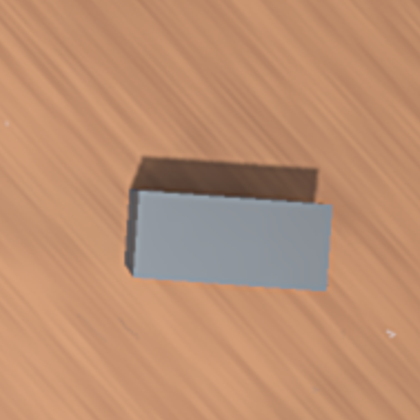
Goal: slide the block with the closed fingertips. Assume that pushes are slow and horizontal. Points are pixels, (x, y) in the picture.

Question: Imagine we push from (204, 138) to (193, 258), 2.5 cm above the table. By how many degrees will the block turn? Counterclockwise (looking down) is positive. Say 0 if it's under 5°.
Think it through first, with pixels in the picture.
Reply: In the picture, it goes mostly down.
The center of mass is at (220, 236). Projected to the push's height, it's at (226, 238).
The push's line passes left of the center of mass.
Pushing down, left of the center of mass, turns it counterclockwise.
Answer: 46
